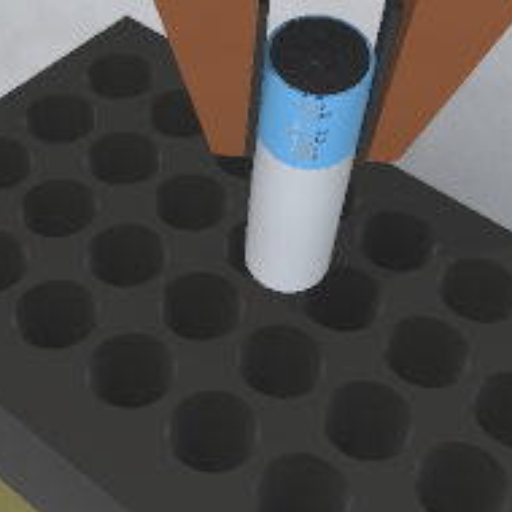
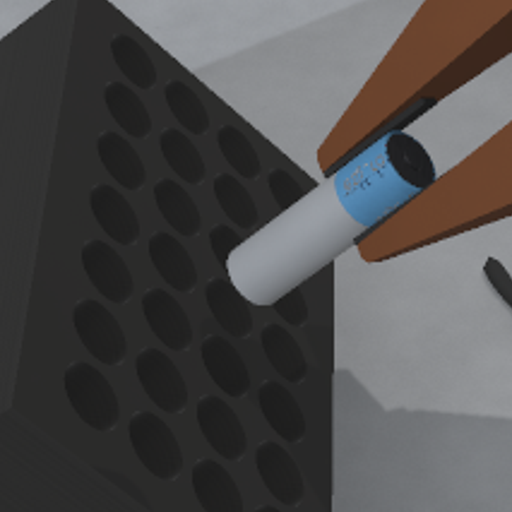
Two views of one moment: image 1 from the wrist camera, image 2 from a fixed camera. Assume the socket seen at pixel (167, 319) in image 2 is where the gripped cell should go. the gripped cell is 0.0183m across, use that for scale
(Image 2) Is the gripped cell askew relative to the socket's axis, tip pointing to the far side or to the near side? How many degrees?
10° to the far side
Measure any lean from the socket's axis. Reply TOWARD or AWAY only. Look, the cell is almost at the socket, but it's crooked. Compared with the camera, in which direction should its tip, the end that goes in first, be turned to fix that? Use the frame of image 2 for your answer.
TOWARD
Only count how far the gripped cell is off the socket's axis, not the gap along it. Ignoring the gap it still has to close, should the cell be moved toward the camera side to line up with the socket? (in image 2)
Yes
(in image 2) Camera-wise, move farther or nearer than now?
Nearer
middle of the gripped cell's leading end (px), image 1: (287, 255)
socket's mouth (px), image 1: (281, 360)
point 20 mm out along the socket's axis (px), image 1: (287, 306)
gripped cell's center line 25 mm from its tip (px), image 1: (297, 190)
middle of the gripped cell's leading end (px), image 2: (252, 277)
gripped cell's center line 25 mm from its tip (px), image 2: (310, 233)
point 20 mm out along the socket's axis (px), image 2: (220, 285)
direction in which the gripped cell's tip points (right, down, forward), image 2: [-0.60, 0.52, 0.61]
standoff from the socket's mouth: 24.6 mm
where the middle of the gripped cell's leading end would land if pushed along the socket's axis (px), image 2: (188, 318)
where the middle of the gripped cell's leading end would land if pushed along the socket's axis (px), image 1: (279, 323)
